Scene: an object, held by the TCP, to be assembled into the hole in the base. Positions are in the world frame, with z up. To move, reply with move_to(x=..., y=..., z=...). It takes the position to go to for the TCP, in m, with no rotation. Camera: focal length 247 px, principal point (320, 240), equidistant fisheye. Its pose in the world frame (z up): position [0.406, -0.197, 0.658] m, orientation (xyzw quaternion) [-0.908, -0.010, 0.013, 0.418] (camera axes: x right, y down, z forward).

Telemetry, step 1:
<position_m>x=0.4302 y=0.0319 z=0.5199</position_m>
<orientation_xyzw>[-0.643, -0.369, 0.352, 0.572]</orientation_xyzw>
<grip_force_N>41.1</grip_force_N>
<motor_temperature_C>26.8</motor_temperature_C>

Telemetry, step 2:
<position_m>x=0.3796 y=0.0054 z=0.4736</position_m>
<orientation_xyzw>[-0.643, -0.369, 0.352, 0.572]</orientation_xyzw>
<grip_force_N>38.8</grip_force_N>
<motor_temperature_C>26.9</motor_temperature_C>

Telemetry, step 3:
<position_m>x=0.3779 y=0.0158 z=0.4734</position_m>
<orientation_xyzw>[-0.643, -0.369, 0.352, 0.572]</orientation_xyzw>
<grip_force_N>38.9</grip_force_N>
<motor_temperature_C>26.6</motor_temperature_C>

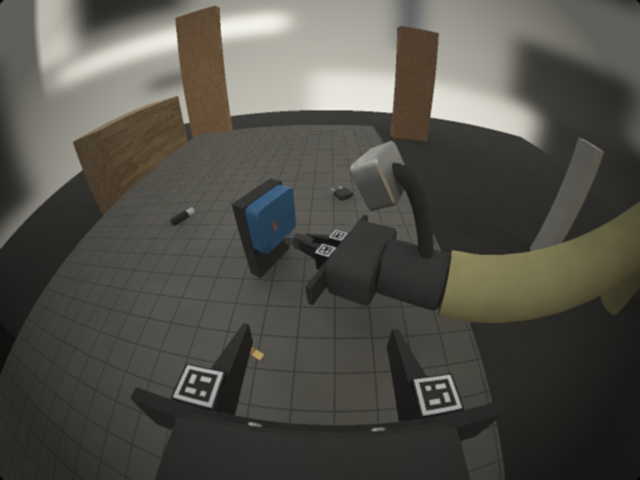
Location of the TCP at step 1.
x=0.4302 y=0.0319 z=0.5199
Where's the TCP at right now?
x=0.3779 y=0.0158 z=0.4734
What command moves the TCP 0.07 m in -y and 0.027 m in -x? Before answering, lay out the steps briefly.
Now at x=0.3779 y=0.0158 z=0.4734
Move by x=-0.0270 y=-0.0700 z=0.0000
x: 0.3779 - 0.0270 = 0.3509
y: 0.0158 - 0.0700 = -0.0542
z: 0.4734 + 0.0000 = 0.4734
=> move_to(x=0.3509, y=-0.0542, z=0.4734)
